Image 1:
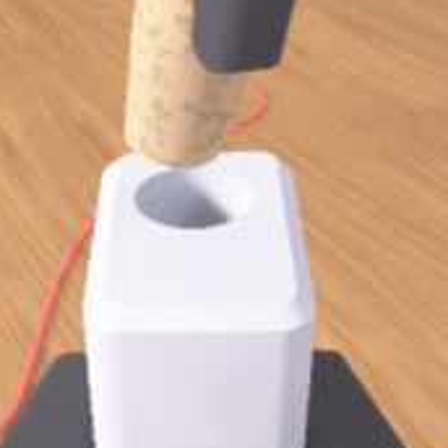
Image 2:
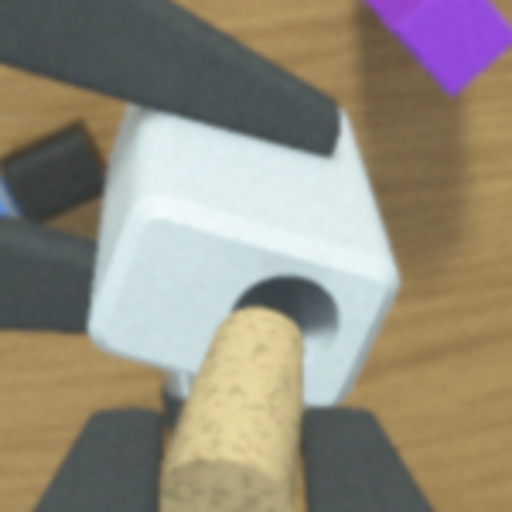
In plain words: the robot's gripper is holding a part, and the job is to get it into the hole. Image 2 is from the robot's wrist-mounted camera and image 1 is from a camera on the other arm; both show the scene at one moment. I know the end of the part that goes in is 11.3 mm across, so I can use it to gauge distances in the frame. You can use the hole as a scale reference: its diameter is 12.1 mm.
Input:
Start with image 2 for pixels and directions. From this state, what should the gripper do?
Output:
Tilt the part's back end 12° right and 7° towards the camera, pivoting on its tip. Move the part 2.9 mm right and 3.4 mm away from the camera. Then push it straight in.
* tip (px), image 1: (173, 138)
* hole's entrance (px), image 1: (193, 196)
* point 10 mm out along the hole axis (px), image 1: (192, 111)
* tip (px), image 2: (258, 344)
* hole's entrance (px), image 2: (284, 323)
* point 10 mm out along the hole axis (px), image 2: (291, 372)
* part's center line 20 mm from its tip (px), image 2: (228, 484)
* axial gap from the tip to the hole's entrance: 9.2 mm
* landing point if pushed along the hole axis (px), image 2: (254, 299)
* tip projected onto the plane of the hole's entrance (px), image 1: (175, 218)
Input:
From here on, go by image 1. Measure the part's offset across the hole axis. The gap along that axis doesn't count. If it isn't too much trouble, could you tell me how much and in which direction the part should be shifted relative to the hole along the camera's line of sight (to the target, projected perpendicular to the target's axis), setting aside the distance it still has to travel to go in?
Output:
4.1 mm away from the camera
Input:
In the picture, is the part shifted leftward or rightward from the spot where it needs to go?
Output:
It's shifted leftward.
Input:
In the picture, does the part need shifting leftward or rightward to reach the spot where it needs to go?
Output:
It needs shifting rightward.
